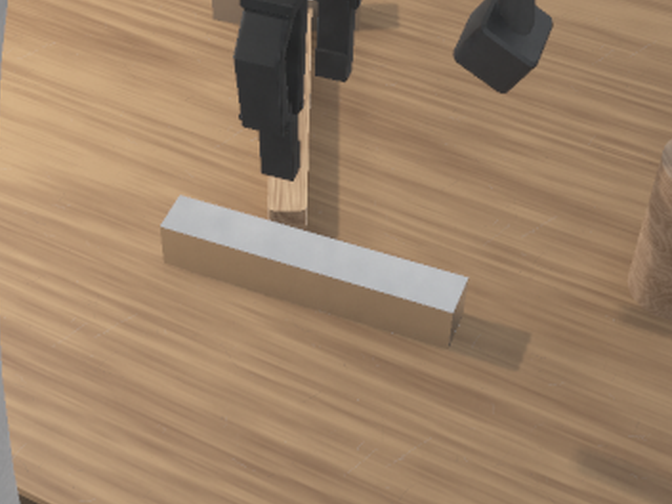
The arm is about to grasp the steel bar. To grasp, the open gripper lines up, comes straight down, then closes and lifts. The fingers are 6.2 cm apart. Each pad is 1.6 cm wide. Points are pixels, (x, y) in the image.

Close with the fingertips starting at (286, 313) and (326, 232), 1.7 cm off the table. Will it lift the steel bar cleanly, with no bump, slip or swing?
Yes.
